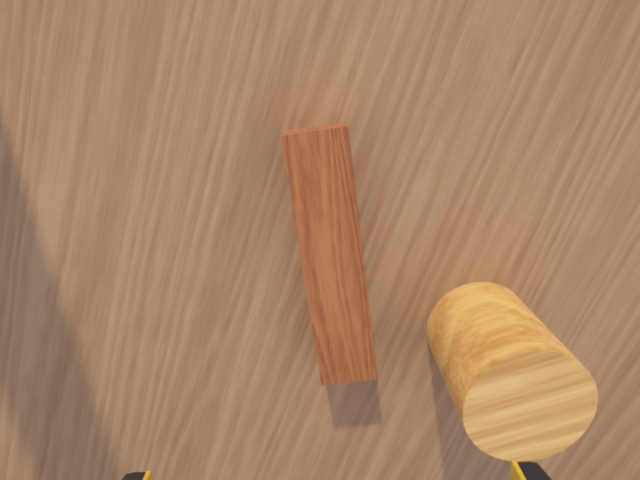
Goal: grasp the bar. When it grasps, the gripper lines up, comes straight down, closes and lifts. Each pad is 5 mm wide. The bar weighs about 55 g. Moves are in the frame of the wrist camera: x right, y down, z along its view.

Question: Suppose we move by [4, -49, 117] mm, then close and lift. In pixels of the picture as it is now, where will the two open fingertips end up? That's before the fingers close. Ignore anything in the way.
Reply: [245, 260] and [419, 254]

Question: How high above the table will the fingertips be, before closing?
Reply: 8 mm

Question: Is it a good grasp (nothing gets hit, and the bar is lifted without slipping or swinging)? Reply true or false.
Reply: true
